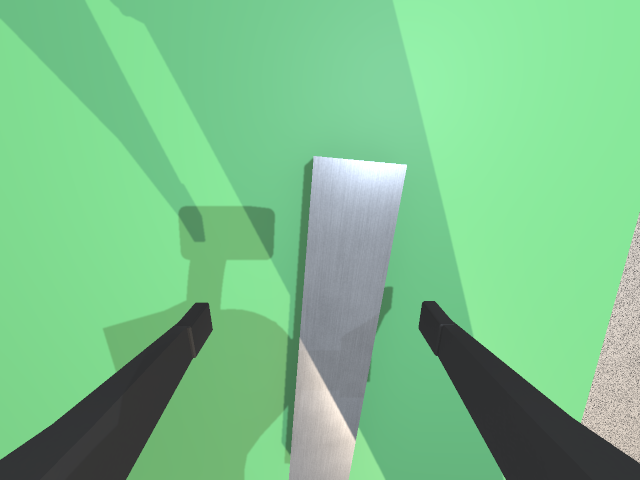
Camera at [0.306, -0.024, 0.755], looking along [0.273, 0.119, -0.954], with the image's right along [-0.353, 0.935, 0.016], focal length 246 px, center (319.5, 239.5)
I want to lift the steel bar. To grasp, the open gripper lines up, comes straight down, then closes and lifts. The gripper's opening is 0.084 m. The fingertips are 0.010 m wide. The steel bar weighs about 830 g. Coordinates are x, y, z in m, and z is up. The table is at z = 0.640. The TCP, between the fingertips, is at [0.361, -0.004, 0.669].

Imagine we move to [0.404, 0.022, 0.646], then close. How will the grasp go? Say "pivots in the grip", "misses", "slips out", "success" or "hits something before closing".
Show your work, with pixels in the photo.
Open fingertips: [257, 367] and [408, 366]
Their height above the table: 0.006 m
Way in: clear.
The fingers overlap it by 0.009 m from their tips.
Width at the pads: 0.037 m
Once gripped, the pads press on it about 5° from head-on.
Weight: about 830 g
Center of mass: [333, 349], 0.013 m horizontally from the middle of where it's gripped
The pads can hold that.
Answer: success
